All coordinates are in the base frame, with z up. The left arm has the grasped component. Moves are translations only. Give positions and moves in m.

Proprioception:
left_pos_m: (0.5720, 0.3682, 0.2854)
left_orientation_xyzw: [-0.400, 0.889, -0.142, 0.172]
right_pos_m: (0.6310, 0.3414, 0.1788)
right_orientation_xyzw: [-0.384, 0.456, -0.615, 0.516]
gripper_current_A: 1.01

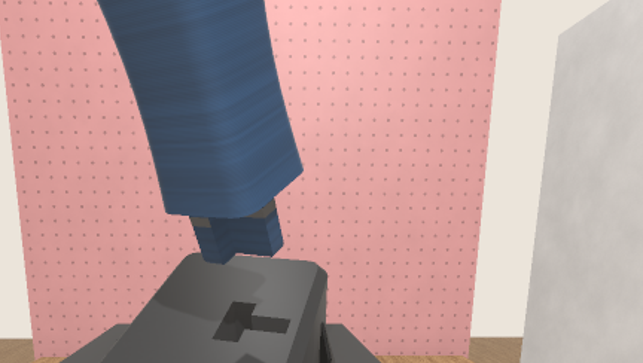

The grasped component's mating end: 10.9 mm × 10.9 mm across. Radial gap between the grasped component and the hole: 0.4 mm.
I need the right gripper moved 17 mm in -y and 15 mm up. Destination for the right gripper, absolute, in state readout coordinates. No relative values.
(0.6310, 0.3244, 0.1938)

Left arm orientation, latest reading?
[-0.400, 0.889, -0.142, 0.172]
